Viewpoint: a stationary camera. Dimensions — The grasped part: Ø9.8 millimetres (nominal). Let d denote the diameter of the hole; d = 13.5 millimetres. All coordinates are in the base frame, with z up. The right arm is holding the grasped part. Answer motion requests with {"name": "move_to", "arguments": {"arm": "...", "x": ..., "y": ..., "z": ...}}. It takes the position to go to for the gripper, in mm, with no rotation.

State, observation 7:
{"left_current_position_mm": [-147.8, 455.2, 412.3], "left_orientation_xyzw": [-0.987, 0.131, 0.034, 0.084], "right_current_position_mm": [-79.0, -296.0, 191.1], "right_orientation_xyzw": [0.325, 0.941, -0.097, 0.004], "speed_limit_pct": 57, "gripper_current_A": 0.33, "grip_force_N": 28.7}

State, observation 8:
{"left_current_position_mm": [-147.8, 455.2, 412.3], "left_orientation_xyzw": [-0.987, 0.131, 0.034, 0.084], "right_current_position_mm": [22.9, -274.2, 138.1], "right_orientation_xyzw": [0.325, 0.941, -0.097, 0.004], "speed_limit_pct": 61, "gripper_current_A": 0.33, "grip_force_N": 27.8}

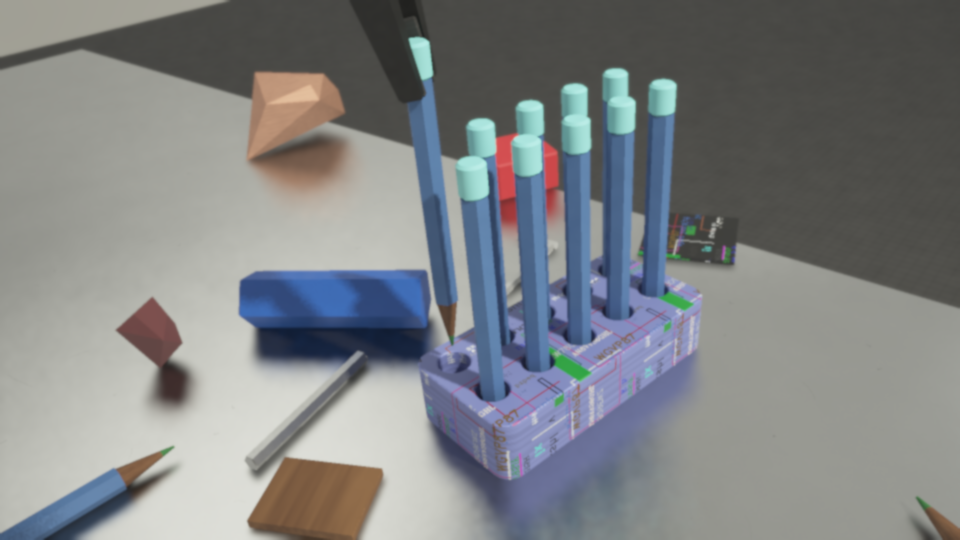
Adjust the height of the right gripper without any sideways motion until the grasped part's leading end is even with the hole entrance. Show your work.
Now at [22.9, -274.2, 138.1]
Move by [0.0, 0.0, -7.7]
x: 22.9 + 0.0 = 22.9
y: -274.2 + 0.0 = -274.2
z: 138.1 - 7.7 = 130.4
Answer: {"name": "move_to", "arguments": {"arm": "right", "x": 22.9, "y": -274.2, "z": 130.4}}
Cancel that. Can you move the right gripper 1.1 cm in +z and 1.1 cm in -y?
{"name": "move_to", "arguments": {"arm": "right", "x": 22.9, "y": -285.2, "z": 149.1}}
